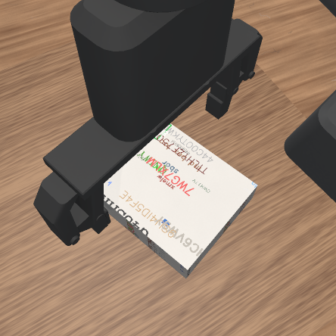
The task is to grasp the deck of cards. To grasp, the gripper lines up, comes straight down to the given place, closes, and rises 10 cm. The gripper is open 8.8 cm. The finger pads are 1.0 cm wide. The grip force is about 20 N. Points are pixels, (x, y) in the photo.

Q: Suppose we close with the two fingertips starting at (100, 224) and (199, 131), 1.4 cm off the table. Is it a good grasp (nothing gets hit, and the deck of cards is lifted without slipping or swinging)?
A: Yes
